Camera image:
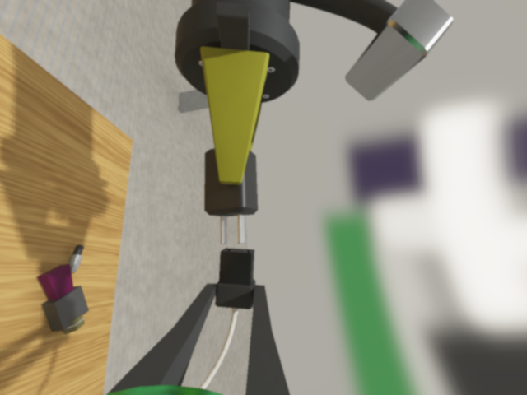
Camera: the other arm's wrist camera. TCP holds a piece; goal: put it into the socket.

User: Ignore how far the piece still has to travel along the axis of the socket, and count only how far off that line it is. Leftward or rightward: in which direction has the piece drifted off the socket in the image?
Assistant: Leftward
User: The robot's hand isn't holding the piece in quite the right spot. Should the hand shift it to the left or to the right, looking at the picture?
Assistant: It should shift it to the right.
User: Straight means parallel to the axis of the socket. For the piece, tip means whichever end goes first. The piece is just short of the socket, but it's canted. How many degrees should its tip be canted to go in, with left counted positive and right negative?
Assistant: +4°
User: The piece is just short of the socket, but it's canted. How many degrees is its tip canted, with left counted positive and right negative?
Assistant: -4°
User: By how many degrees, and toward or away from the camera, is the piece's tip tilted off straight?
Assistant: 8 degrees, toward the camera.
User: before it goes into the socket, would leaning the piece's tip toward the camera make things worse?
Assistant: yes
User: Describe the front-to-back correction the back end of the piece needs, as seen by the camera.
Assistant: Leaning toward the camera
